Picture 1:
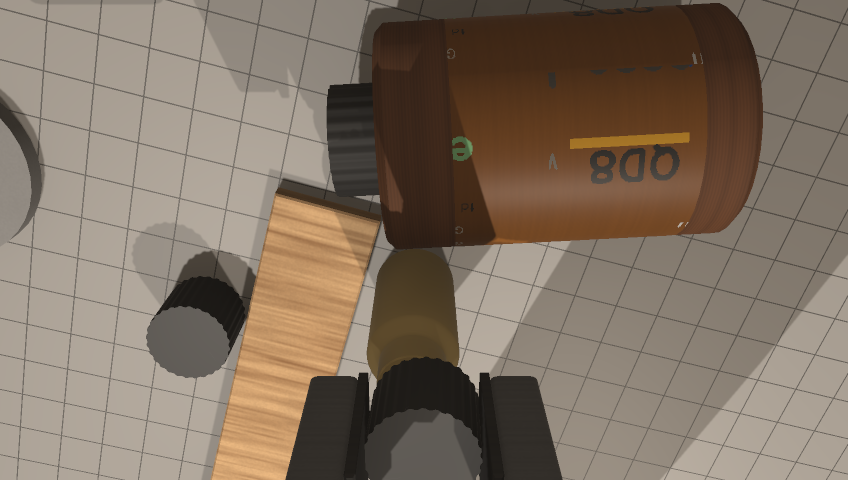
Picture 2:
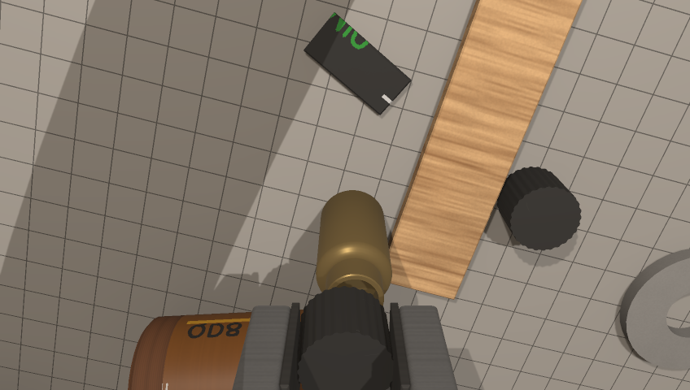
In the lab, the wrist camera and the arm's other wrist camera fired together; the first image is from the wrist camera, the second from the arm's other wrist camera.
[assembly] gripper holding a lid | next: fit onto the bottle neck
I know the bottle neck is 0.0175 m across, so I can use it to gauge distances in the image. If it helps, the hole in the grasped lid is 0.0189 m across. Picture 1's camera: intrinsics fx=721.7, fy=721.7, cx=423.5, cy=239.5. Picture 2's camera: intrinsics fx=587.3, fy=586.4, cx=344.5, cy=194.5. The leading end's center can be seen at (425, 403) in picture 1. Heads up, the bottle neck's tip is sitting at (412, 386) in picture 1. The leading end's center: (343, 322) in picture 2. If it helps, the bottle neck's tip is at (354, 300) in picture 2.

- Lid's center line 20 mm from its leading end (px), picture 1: (422, 458)
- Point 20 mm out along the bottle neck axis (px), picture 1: (410, 439)
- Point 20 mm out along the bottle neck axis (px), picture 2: (355, 341)
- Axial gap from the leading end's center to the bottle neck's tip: 9.0 mm
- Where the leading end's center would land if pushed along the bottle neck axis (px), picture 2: (343, 305)
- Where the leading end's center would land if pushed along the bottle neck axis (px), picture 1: (425, 381)
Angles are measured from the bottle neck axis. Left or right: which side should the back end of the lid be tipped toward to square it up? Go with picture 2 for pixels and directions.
Left
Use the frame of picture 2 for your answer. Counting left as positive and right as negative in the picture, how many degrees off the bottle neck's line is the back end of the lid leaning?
-2°
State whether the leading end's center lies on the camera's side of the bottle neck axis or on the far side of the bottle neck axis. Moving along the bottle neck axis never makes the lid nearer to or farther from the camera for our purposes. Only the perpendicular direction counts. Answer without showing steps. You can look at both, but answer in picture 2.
Far side
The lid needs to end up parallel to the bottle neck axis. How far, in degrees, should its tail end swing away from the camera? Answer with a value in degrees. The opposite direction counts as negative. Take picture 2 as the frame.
-2
